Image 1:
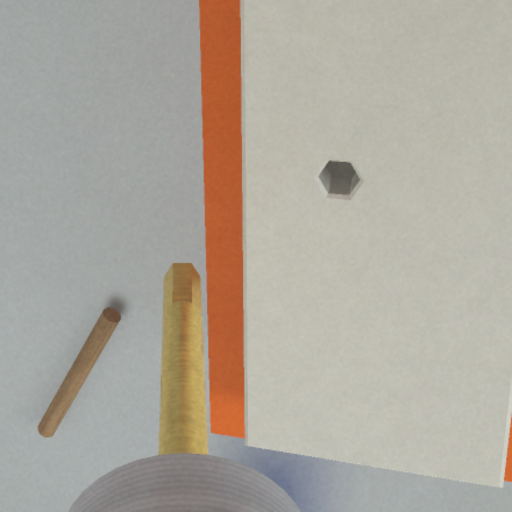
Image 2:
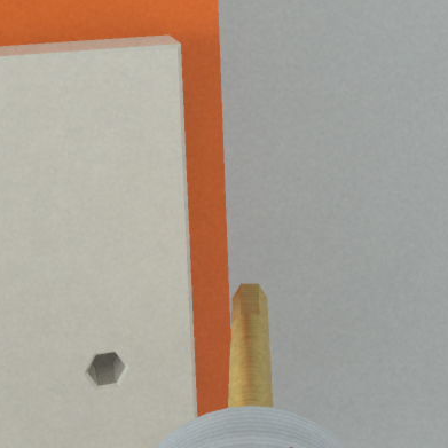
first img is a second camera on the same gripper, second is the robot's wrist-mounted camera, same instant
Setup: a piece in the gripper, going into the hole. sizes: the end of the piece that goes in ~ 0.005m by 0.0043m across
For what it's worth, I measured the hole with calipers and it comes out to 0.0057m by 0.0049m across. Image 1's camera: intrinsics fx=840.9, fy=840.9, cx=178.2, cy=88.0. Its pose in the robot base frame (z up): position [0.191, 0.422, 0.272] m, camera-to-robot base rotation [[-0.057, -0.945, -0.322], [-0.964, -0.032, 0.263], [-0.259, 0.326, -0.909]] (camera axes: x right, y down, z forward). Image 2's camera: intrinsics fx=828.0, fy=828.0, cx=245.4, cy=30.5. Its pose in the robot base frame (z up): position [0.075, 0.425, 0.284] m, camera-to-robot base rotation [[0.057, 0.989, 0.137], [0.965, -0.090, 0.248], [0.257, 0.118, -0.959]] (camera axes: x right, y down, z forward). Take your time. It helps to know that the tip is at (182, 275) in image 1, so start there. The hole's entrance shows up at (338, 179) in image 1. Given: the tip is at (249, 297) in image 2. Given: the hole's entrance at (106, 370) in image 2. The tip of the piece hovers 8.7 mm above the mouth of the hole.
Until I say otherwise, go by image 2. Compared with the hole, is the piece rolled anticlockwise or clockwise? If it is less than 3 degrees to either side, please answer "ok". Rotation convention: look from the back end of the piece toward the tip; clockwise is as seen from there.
ok

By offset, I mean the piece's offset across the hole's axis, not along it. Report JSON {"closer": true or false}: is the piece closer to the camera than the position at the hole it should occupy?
{"closer": true}

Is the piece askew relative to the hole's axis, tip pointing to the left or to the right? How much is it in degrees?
right, 14.3 degrees

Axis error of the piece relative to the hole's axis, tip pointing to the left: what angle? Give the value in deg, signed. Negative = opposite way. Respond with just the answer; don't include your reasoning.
-14.3
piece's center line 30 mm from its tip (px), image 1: (183, 431)
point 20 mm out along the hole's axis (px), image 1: (323, 253)
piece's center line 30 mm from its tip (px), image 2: (250, 421)
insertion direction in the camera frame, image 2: [-0.26, -0.12, 0.96]
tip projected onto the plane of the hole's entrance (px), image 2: (235, 273)
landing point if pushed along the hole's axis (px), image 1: (197, 244)
